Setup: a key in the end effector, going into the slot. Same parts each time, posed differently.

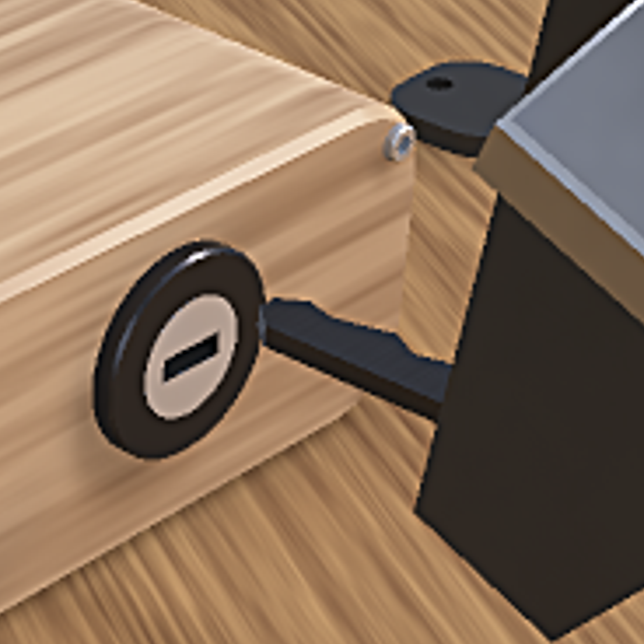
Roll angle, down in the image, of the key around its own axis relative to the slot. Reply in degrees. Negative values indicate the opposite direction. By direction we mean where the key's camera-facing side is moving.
-3
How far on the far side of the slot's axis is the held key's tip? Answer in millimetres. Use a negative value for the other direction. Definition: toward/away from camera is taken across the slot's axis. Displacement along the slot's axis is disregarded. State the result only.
-6.2
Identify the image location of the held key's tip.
(266, 312)
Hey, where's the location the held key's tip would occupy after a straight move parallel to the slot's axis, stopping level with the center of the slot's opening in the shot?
(194, 276)
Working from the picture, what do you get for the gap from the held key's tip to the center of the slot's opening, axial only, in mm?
10.0 mm

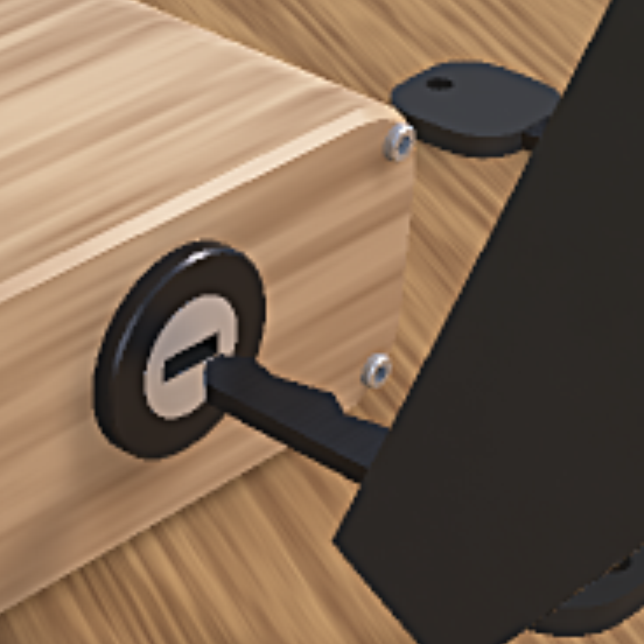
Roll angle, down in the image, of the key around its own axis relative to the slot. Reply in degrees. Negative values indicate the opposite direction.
0
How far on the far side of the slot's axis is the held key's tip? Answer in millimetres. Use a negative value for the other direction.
0.0
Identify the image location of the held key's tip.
(211, 367)
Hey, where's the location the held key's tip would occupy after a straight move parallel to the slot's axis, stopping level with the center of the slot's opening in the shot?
(191, 357)
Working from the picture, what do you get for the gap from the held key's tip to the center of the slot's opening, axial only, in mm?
3.0 mm

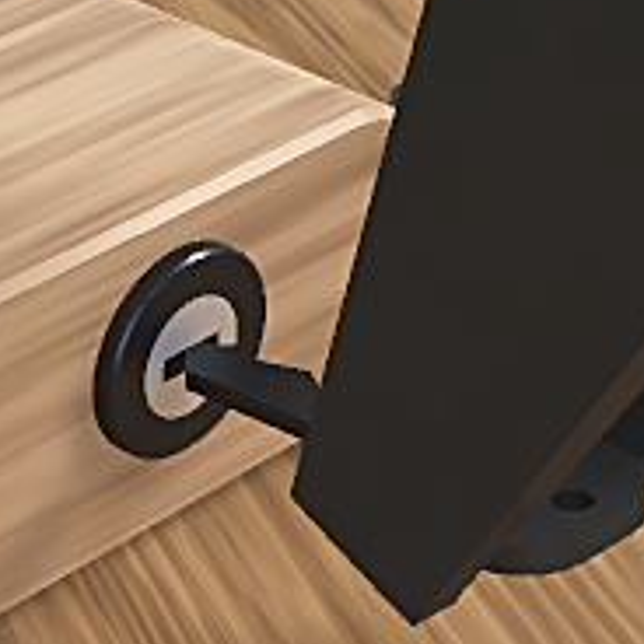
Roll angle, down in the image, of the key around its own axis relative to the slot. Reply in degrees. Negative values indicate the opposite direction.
0
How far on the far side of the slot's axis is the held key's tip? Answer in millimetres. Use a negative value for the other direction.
-0.1
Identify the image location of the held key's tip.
(193, 357)
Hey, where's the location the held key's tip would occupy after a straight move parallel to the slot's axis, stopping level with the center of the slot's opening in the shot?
(191, 356)
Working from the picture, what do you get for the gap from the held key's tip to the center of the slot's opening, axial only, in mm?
0.4 mm

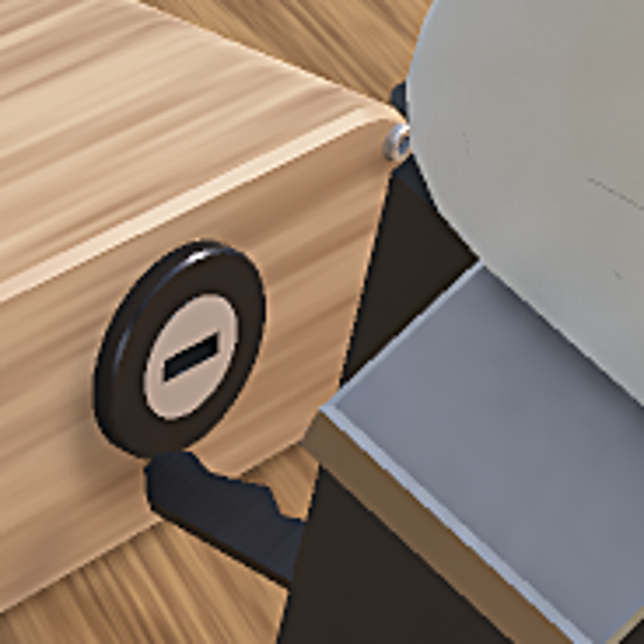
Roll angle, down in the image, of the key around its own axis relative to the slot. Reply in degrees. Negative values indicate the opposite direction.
22
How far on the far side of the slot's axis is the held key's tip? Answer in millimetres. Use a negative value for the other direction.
-0.2
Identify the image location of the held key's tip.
(153, 467)
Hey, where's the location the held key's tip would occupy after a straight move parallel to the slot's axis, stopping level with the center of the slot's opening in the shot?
(135, 456)
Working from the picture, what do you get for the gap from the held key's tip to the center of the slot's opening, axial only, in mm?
2.8 mm

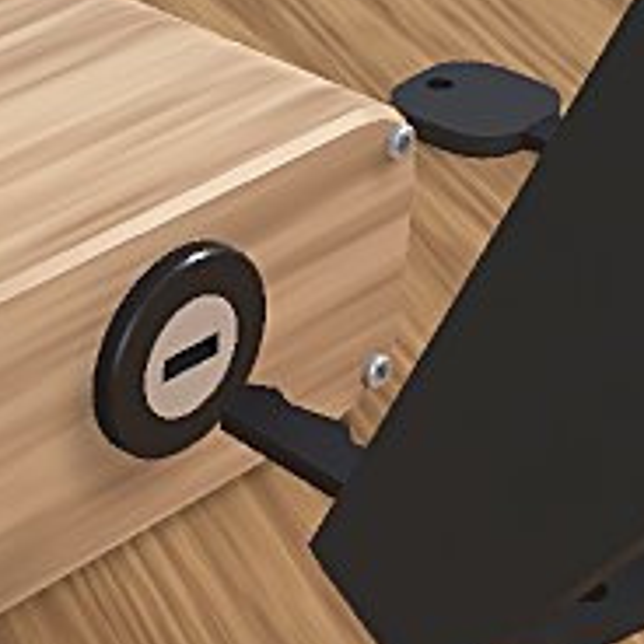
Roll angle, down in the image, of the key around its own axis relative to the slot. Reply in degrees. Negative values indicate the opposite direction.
0
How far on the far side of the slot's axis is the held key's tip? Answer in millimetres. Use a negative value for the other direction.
-2.8
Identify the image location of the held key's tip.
(234, 396)
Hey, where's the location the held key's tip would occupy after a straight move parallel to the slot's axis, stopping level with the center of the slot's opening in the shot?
(170, 362)
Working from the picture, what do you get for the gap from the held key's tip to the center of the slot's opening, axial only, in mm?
9.0 mm

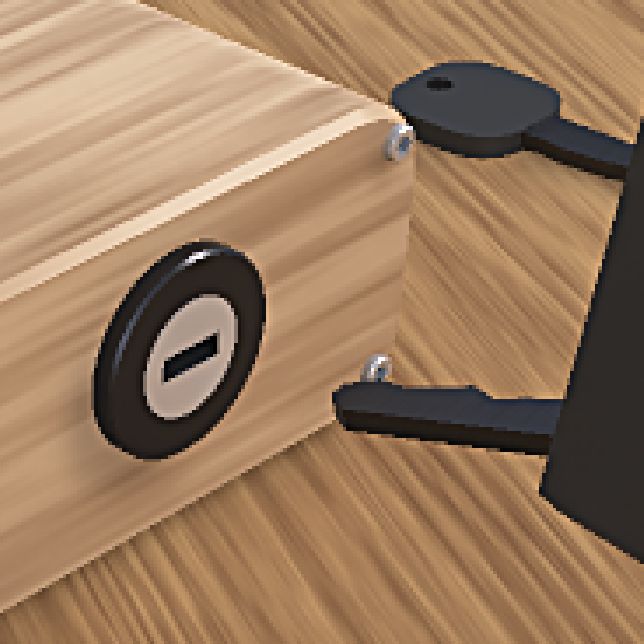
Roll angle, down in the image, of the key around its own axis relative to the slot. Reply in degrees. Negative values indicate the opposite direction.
0
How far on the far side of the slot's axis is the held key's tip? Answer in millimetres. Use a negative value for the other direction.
0.1
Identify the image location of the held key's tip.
(339, 399)
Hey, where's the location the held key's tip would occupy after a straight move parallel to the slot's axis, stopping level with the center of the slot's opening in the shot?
(205, 330)
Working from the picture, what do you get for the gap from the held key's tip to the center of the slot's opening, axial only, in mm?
18.6 mm

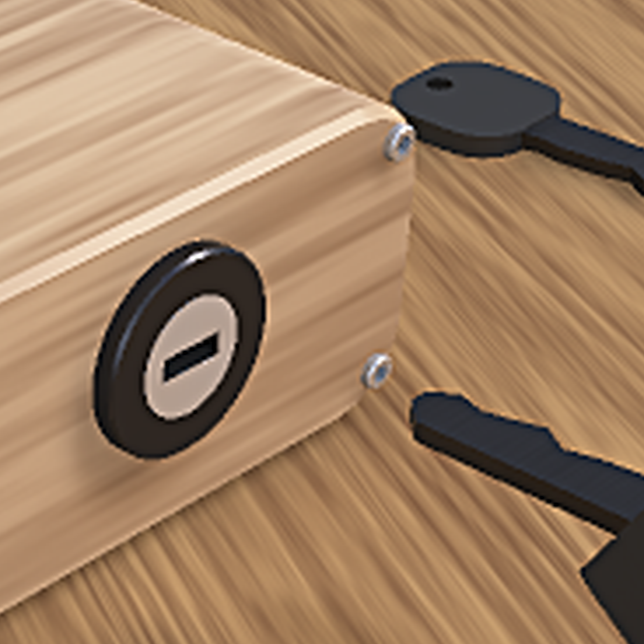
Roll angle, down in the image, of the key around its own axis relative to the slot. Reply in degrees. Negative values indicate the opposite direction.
0
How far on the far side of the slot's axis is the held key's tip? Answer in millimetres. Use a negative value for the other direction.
8.4
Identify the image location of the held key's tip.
(417, 405)
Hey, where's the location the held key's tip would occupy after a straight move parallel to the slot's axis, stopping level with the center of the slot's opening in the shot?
(256, 324)
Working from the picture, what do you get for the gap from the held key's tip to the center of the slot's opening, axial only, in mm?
22.3 mm

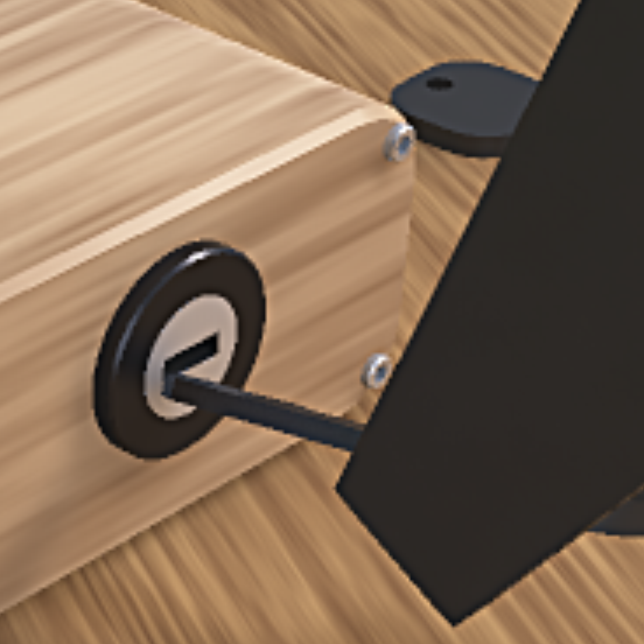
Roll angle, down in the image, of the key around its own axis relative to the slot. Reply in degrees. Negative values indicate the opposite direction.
-28
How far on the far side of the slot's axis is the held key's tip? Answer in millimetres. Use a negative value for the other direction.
-1.7
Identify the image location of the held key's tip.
(170, 384)
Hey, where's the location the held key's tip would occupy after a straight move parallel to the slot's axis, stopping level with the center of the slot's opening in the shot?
(167, 382)
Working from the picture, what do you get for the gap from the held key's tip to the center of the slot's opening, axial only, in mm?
0.4 mm
